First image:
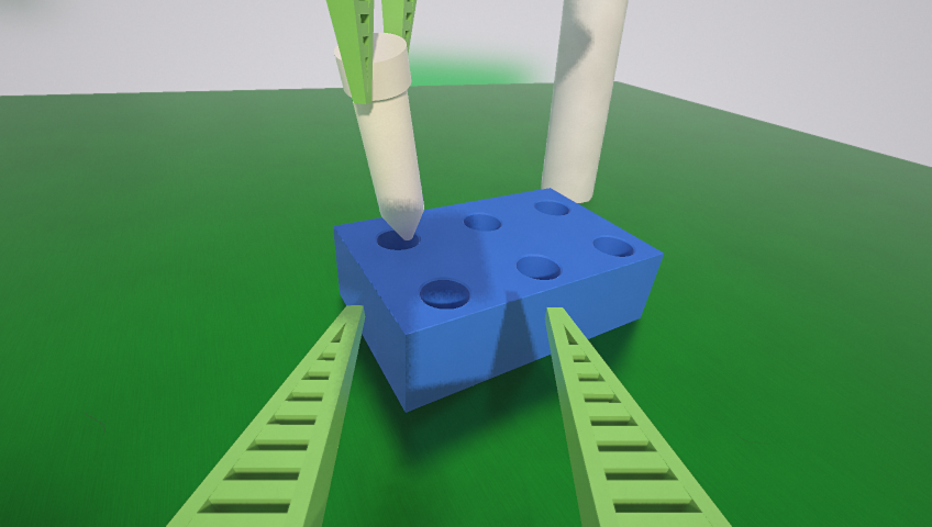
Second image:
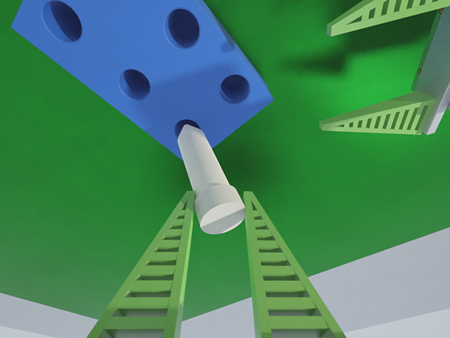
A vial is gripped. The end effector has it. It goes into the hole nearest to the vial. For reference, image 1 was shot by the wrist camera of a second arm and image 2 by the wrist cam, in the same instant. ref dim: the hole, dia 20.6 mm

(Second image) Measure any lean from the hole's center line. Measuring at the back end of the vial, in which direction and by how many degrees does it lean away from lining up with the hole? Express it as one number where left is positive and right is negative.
-18°
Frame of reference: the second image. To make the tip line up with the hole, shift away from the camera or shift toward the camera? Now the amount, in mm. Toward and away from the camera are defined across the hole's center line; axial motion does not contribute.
4.6 mm away
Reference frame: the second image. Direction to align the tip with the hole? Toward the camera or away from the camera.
Away
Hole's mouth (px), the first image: (398, 238)
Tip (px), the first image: (407, 236)
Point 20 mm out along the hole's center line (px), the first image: (397, 201)
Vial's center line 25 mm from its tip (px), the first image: (400, 197)
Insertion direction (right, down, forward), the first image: [-0.07, 0.84, 0.53]
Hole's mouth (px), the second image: (187, 131)
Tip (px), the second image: (186, 127)
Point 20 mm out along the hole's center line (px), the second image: (184, 145)
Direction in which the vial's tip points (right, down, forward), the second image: [-0.33, -0.63, 0.70]
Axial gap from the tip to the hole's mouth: 1.7 mm
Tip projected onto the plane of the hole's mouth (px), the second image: (186, 126)
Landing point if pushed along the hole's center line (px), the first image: (407, 240)
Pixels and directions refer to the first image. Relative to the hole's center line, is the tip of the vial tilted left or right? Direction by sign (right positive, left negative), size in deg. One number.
+8
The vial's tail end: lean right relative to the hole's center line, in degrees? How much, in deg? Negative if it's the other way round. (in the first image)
-8
